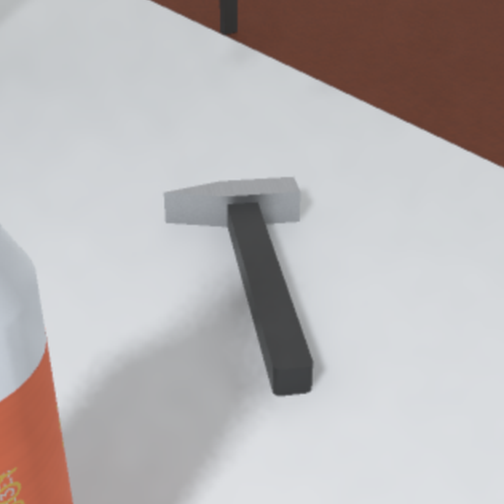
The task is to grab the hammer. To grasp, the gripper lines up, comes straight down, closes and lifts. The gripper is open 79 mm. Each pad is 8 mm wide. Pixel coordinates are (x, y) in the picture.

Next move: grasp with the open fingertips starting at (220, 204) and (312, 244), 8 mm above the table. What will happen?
A finger hits the hammer on the way in.
